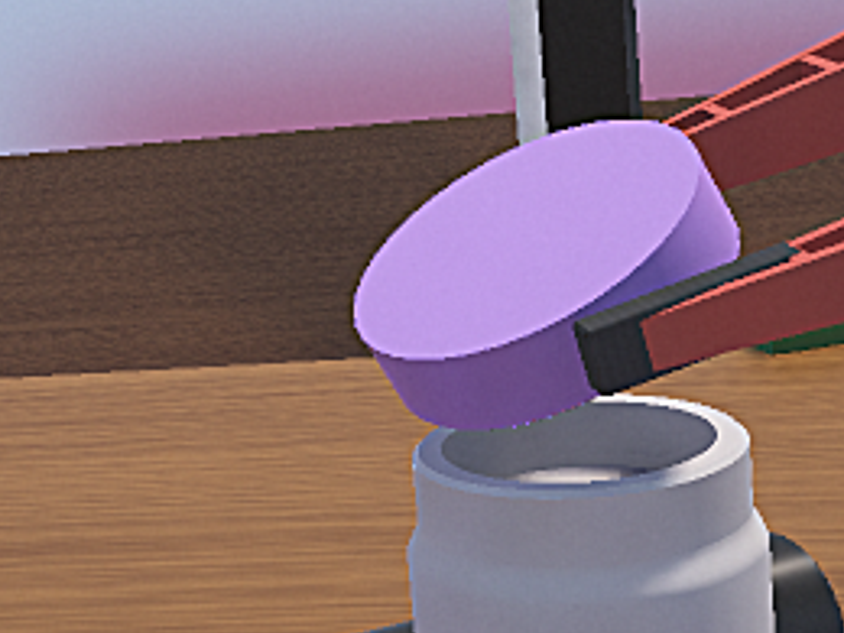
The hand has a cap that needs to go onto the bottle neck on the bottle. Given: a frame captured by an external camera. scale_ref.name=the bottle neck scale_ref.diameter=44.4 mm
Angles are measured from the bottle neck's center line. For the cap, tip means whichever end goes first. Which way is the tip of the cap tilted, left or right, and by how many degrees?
Right, 22 degrees
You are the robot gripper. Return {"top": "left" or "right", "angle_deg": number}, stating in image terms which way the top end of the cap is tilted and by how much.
{"top": "left", "angle_deg": 22}
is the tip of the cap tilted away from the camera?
yes
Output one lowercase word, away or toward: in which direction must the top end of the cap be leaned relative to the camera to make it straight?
away
